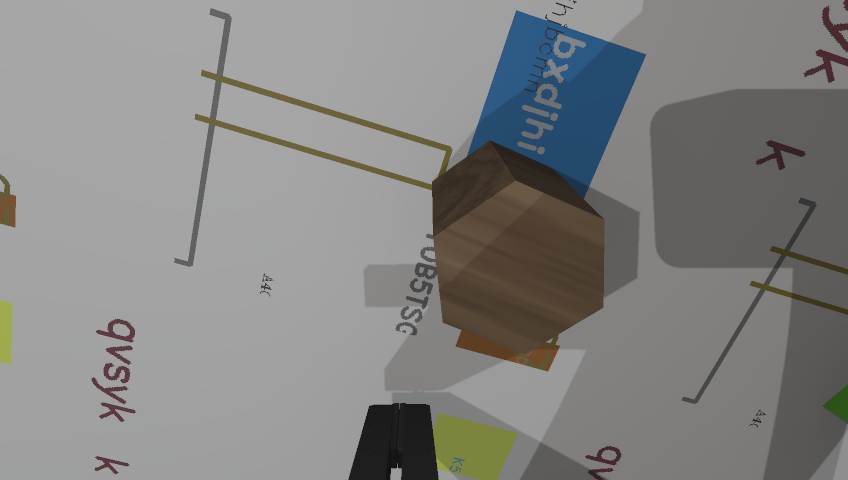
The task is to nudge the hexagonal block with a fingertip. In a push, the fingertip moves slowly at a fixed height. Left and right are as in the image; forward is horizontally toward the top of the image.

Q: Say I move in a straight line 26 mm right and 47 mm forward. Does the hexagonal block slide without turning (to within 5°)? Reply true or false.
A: false

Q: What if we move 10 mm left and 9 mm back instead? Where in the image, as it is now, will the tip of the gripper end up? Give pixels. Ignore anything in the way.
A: (368, 437)
